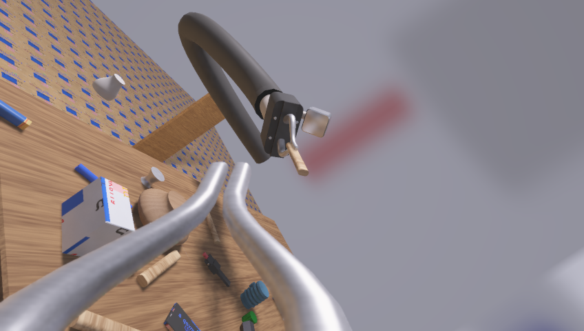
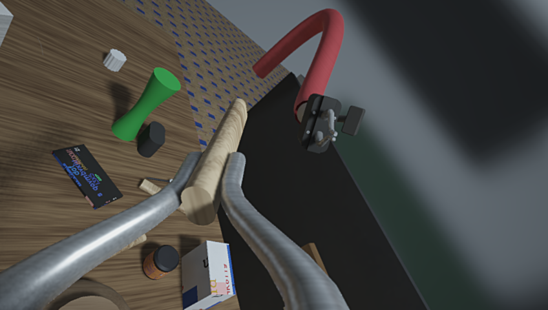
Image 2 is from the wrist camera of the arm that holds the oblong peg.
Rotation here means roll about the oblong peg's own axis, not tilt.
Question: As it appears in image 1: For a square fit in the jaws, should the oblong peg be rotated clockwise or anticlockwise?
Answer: Anticlockwise
